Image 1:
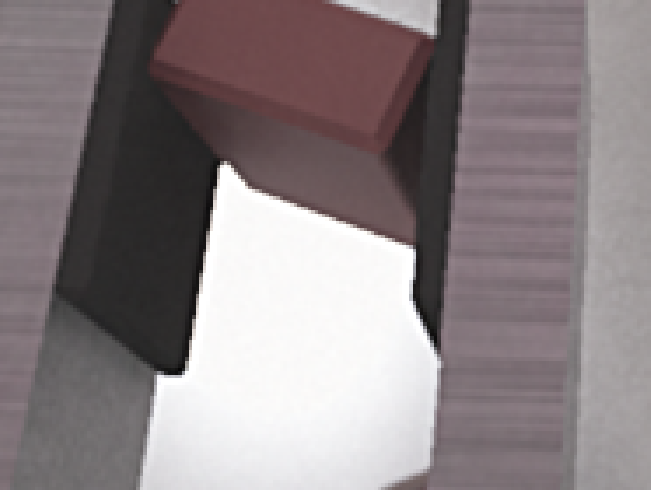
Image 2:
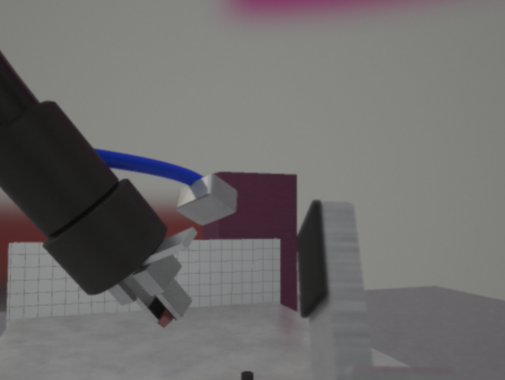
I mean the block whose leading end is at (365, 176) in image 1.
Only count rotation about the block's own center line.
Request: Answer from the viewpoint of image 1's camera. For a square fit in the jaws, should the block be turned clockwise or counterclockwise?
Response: counterclockwise

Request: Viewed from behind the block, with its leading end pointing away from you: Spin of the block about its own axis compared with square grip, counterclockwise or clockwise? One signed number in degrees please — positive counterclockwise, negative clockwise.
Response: -19

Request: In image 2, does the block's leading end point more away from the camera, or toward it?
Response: toward
